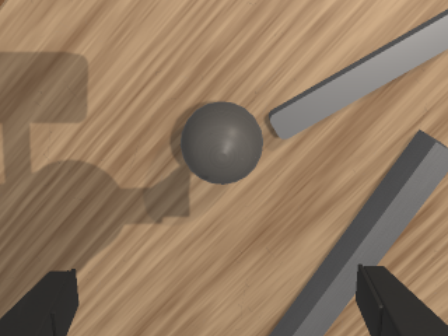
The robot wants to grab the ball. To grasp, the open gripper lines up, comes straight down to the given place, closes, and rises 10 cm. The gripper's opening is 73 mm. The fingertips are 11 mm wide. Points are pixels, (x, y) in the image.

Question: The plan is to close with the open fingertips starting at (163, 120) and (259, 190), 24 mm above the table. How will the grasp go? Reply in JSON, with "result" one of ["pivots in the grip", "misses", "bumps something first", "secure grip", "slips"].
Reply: {"result": "secure grip"}
